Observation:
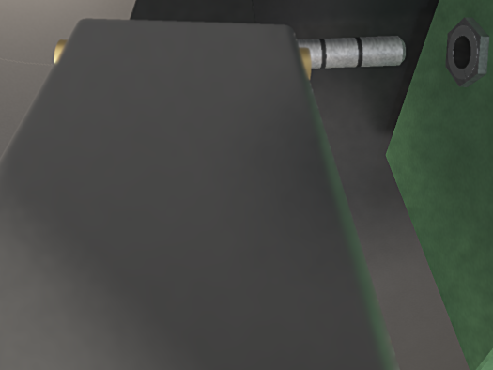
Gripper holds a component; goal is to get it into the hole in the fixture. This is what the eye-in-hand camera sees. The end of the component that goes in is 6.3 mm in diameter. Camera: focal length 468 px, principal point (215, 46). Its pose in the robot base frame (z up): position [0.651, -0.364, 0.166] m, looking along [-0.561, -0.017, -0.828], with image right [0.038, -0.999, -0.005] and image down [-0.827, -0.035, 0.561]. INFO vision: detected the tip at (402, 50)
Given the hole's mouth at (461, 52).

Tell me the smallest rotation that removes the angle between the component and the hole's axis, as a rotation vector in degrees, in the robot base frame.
[1, 0, -6]
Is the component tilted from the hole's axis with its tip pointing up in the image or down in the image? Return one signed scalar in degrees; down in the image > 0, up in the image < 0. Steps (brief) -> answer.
Tip at (402, 50)
10 mm back along its center line: (354, 52)
If it were straight, that would be at (355, 48)
The difference has a component of 3.5 px down in the image
At about 4.69 px/mm, that's 3.5 / 4.69 = 0.7 mm
Its rear end leans asin(0.7 / 10) = 4° that way, so its tip points up in the image
Answer: -4
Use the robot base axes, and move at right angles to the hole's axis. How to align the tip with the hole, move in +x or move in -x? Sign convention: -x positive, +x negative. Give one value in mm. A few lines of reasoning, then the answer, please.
Move down in the image ≈ 0.0 mm, along [-0.83, 0.00, 0.56]
Move away from the camera ≈ -2.8 mm, along [-0.56, 0.00, -0.83]
x: 0.0 × -0.83 + -2.8 × -0.56 = 1.6 mm
Answer: -1.6
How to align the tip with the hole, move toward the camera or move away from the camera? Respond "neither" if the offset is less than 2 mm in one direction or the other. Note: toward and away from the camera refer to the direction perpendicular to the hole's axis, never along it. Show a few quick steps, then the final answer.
Tip at (402, 50), hole at (461, 52)
Gap along the axis ≈ 11.3 mm
Pushed straight in, it lands at (454, 52)
Its miss has a component of 7.1 px away from the camera
Scale that way ≈ 2.55 px/mm
Offset = 7.1 / 2.55 = 2.8 mm
Answer: Toward
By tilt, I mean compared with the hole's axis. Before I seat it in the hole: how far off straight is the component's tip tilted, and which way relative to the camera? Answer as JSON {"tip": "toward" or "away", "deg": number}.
{"tip": "toward", "deg": 4}
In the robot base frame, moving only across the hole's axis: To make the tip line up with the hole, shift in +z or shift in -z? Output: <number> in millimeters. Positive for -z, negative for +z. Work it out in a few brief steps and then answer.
Move down in the image ≈ 0.0 mm, along [-0.83, 0.00, 0.56]
Move away from the camera ≈ -2.8 mm, along [-0.56, 0.00, -0.83]
z: 0.0 × 0.56 + -2.8 × -0.83 = 2.3 mm
Answer: -2.3
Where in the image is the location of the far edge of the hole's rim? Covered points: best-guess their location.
(453, 51)
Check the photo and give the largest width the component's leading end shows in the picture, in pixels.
21
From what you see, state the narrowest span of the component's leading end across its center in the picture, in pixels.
7
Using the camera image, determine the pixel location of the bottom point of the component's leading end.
(402, 60)
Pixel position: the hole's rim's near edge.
(471, 52)
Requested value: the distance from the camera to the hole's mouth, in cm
11.0 cm
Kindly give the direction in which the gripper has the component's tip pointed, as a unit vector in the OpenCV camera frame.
[1.00, -0.04, -0.05]
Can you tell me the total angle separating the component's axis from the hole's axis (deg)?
6
